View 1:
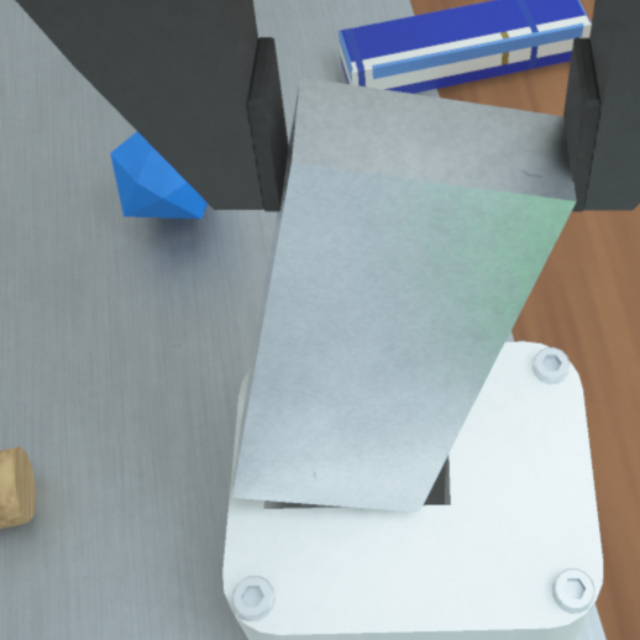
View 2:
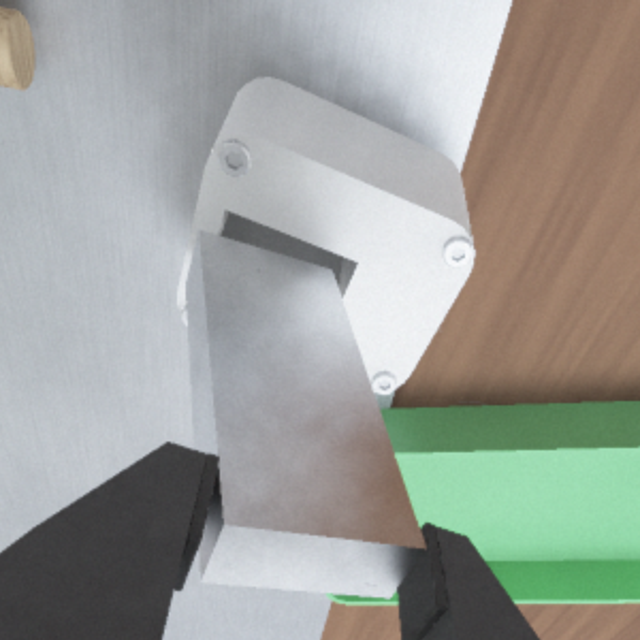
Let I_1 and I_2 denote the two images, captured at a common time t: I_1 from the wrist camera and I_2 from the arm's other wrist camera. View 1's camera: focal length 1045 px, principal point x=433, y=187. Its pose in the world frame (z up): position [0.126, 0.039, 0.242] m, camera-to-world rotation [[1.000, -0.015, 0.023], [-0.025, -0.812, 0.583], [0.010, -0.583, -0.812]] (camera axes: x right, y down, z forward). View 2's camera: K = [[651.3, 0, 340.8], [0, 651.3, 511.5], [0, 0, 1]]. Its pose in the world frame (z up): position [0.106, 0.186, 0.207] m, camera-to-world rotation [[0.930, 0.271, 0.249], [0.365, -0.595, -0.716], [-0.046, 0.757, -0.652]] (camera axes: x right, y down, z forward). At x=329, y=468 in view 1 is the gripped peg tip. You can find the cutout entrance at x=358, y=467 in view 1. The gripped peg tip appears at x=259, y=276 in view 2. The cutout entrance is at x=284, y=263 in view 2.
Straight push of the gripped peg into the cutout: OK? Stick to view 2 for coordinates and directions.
No. Tilt the gripped peg's back end 12 degrees to the left and 4 degrees away from the viewer, pivoting on its leading end. Move the gripped peg 4.8 mm to the right and 1.7 mm toward the viewer. Then slide it straight in.
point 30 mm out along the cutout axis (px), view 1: x=348, y=395
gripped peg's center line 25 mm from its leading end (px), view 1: x=352, y=396
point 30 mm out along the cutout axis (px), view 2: x=269, y=337
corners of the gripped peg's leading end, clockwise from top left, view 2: x=198, y=229, x=332, y=269, x=312, y=317, x=185, y=283
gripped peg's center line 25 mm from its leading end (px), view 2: x=271, y=339
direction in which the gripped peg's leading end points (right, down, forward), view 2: [-0.18, -0.74, 0.64]
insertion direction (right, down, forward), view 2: [0.05, -0.76, 0.65]
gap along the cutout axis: 5.6 mm
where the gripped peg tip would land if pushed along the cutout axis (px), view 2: x=262, y=264
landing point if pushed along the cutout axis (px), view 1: x=331, y=480
